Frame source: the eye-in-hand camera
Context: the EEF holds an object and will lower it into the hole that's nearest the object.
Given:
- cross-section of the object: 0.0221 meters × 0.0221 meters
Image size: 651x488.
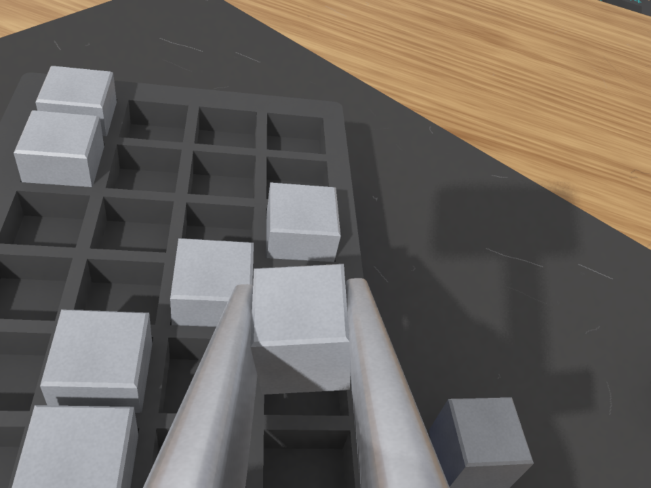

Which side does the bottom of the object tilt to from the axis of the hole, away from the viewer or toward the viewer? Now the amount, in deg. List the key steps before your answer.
Bottom at [305, 354]
20 mm back along its center line: [300, 312]
If it were straight, that would be at [316, 310]
The difference has a component of 4.5 px toward the viewer
At about 3.4 px/mm, that's 4.5 / 3.4 = 1.3 mm
Its upper end leans asin(1.3 / 20) = 4° that way, so its bottom points away from the viewer
Answer: 4° away
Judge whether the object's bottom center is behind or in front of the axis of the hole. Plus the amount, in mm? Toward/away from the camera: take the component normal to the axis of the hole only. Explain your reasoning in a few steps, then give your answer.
Bottom at [305, 354], hole at [305, 377]
Gap along the axis ≈ 12.3 mm
Pushed straight in, it lands at [299, 378]
Its miss has a component of 2.7 px toward the viewer
Scale that way ≈ 3.18 px/mm
Offset = 2.7 / 3.18 = 0.8 mm
Answer: 0.8 mm in front
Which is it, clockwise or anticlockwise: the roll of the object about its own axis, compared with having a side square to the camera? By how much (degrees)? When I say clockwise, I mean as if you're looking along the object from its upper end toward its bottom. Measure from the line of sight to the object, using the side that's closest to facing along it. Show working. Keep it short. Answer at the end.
Across its bottom, its midline runs from [266, 357] to [344, 352]
Square to the camera, that would run from [266, 359] to [343, 350]
So it's rolled about 5° clockwise
Answer: 5° clockwise
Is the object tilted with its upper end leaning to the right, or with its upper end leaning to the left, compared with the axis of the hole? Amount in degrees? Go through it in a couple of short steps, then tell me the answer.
Bottom at [305, 354]
20 mm back along its center line: [300, 312]
If it were straight, that would be at [316, 310]
The difference has a component of 14.7 px to the left
At about 4.18 px/mm, that's 14.7 / 4.18 = 3.5 mm
Its upper end leans asin(3.5 / 20) = 10° that way, so its bottom points to the right
Answer: 10° left
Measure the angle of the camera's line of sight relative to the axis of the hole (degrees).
30
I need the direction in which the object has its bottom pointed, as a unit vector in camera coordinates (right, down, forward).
[0.03, 0.65, 0.76]
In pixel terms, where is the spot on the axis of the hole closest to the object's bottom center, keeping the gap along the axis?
[311, 353]
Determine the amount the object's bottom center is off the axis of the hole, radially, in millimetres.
1.7
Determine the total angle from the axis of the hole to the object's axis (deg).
11
